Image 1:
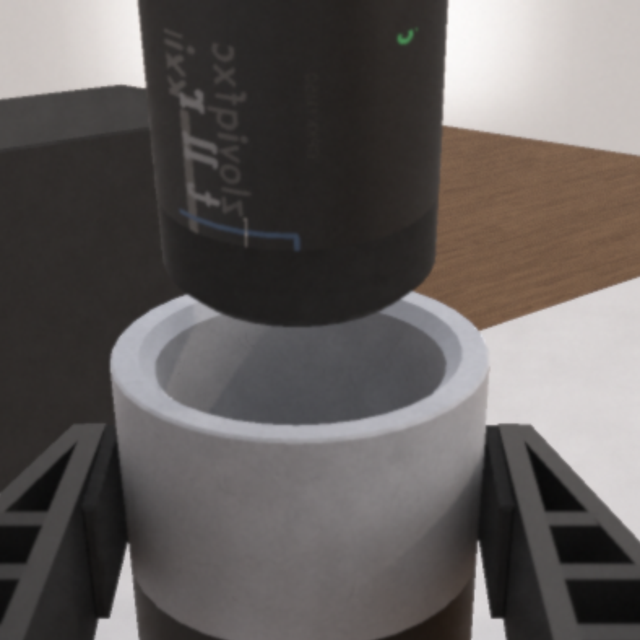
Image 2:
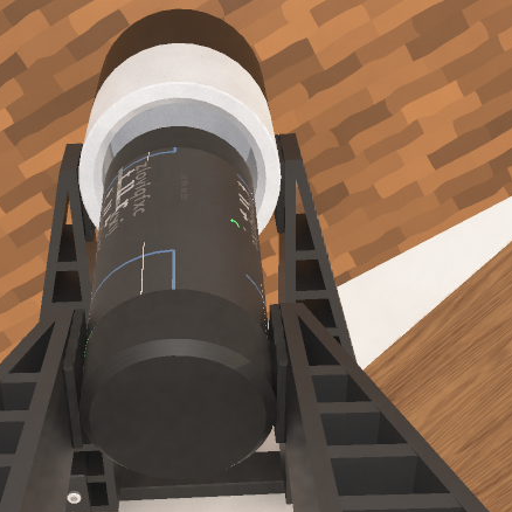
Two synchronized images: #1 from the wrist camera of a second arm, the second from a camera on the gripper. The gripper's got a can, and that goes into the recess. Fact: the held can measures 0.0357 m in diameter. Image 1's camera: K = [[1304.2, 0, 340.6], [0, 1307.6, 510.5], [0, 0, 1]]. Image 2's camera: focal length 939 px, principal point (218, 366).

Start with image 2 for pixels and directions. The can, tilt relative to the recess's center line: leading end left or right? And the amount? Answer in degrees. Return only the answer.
Left, 0.5°
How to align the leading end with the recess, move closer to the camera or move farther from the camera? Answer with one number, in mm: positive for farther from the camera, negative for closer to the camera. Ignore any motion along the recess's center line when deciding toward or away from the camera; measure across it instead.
2.9
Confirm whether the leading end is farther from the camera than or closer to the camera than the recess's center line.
Closer
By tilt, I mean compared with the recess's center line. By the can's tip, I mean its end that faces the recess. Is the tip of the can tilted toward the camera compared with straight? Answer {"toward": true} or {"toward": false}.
{"toward": true}
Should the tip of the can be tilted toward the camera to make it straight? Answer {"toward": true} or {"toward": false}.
{"toward": false}
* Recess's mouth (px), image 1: (300, 348)
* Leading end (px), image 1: (300, 263)
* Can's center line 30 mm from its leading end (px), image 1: (294, 35)
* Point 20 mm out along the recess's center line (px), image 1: (298, 203)
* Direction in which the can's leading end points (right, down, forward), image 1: [0.00, 0.77, 0.64]
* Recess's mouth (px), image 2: (180, 182)
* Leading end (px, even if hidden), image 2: (179, 189)
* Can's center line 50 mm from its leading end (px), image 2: (178, 323)
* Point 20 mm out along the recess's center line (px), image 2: (179, 217)
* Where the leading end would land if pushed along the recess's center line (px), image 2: (179, 171)
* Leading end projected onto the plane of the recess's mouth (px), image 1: (301, 338)
